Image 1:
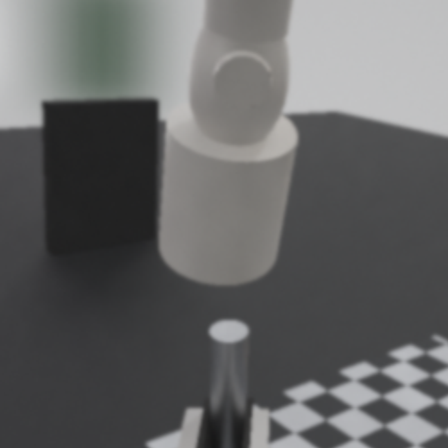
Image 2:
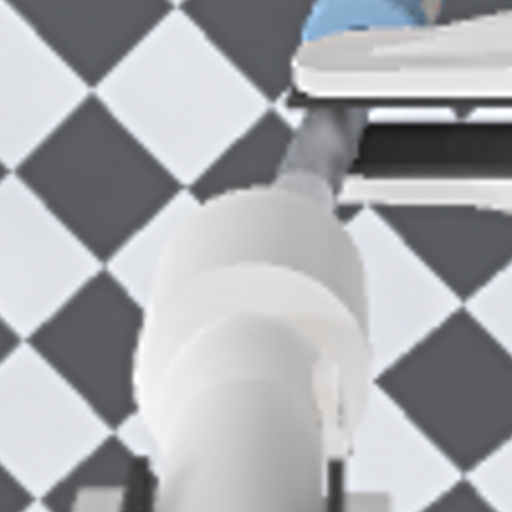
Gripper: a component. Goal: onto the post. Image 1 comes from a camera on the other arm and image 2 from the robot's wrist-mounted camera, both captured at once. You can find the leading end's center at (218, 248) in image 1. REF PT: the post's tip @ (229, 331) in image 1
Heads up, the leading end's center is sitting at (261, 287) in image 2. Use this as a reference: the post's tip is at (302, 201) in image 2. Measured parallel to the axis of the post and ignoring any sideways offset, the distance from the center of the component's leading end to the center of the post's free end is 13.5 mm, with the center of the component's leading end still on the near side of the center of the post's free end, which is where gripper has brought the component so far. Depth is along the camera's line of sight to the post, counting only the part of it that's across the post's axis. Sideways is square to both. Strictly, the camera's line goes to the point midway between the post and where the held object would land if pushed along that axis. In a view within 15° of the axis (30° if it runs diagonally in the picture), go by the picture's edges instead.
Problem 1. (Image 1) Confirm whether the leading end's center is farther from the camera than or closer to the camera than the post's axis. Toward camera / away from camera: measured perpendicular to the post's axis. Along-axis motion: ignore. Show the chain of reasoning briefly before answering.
Image 1: leading end at (218, 248), post at (229, 331)
Image 2: leading end at (261, 287), post at (302, 201)
Let g be the gap along the axis, d the offset away from image 1's camera, and s the offset to the right in image 1
s ≈ -1.7 mm
In image 1 it looks 12.0 mm out along the axis: 0.83 g + 0.56 d = 12.0
In image 2 it looks -0.5 mm across the axis (right is positive): -0.86 d - 0.52 s = -0.5
Solving: g = 13.4 mm, d = 1.6 mm
So: farther
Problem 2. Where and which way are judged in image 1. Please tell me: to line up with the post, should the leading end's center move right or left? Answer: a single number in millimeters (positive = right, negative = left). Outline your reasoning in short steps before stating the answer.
Leading end at (218, 248), post at (229, 331)
Gap along the axis ≈ 13.5 mm
Pushed straight on, it lands at (218, 325)
Its miss has a component of 10.9 px left
Scale that way ≈ 6.51 px/mm
Offset = 10.9 / 6.51 = 1.7 mm
So: 1.7
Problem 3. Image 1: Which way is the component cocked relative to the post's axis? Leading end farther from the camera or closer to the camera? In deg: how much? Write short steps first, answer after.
If it were straight, the component would be seen about 62° from end-on
It's seen about 53° from end-on
Its back end leans 62 - 53 = 9° closer to the camera, so its leading end points farther from the camera
So: 9° farther
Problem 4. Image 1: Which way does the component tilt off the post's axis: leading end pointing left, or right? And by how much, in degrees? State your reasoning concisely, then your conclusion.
Leading end at (218, 248)
30 mm back along its center line: (241, 57)
If it were straight, that would be at (218, 43)
The difference has a component of 22.7 px right
At about 7.94 px/mm, that's 22.7 / 7.94 = 2.9 mm
Its back end leans asin(2.9 / 30) = 6° that way, so its leading end points left
So: 6° left
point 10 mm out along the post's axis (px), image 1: (229, 274)
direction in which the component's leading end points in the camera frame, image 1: [-0.16, 0.80, 0.58]
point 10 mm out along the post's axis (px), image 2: (283, 249)
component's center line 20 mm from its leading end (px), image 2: (253, 375)
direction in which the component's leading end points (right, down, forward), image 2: [-0.04, -0.21, 0.98]
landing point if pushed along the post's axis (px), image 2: (288, 221)
